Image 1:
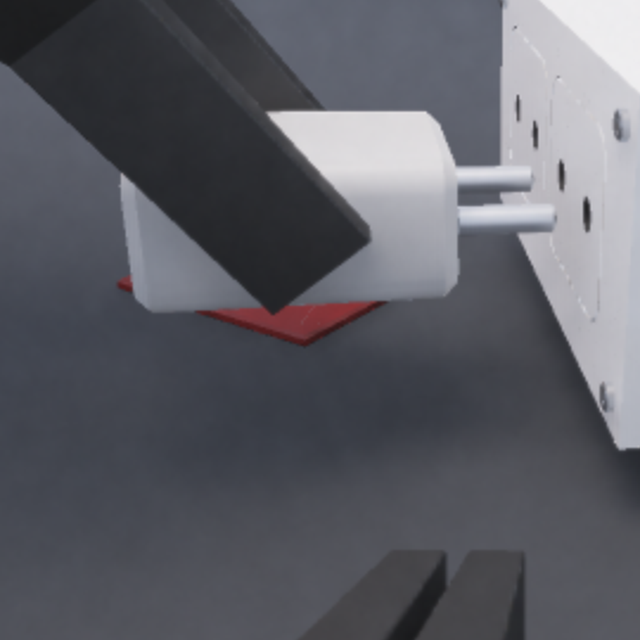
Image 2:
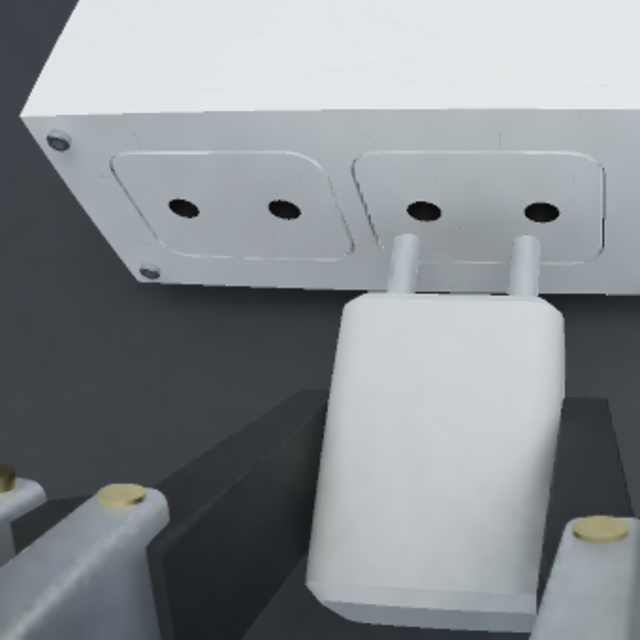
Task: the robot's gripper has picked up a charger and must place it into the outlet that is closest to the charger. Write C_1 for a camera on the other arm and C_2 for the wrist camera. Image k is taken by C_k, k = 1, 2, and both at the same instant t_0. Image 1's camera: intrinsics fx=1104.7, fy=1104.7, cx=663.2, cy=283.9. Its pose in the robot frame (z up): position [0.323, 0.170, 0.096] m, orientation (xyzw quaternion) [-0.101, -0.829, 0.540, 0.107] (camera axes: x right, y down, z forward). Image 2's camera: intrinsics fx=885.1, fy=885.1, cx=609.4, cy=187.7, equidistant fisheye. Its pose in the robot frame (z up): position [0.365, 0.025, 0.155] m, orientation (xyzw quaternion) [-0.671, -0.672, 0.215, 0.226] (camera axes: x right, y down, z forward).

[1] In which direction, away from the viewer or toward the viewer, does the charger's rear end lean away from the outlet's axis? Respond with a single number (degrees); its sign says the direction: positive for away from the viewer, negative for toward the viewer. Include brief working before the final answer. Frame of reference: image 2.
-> Tip at (466, 239)
50 mm back along its center line: (440, 554)
If it were straight, that would be at (440, 554)
The difference has a component of 0.0 px toward the viewer
At about 1.55 px/mm, that's 0.0 / 1.55 = 0.0 mm
Its rear end leans asin(0.0 / 50) = 0° that way
So: 0
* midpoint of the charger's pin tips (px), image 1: (542, 197)
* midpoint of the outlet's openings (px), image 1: (573, 194)
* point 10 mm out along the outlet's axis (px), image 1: (510, 196)
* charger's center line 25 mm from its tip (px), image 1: (382, 202)
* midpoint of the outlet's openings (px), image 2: (482, 212)
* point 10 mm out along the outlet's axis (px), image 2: (477, 265)
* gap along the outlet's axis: 4.5 mm
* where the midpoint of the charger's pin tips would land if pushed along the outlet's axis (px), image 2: (469, 216)
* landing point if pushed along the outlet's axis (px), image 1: (570, 196)
